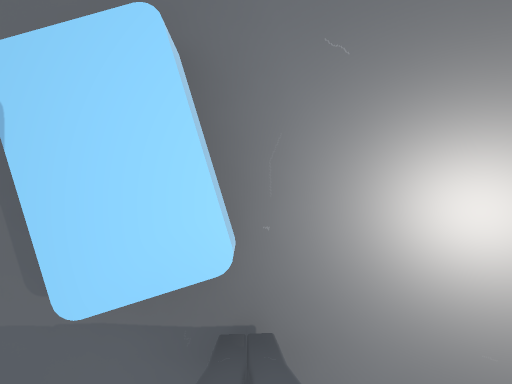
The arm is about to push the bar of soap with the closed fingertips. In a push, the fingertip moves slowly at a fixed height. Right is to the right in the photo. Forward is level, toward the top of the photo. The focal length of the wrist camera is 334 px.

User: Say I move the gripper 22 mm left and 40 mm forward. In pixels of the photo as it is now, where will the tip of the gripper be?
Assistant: (183, 248)

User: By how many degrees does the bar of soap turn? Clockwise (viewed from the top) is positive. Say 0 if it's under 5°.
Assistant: 0

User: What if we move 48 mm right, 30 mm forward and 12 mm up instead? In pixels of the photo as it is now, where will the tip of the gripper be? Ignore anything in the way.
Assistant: (400, 287)

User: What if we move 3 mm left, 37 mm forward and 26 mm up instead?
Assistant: (236, 274)

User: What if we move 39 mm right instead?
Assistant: (358, 363)
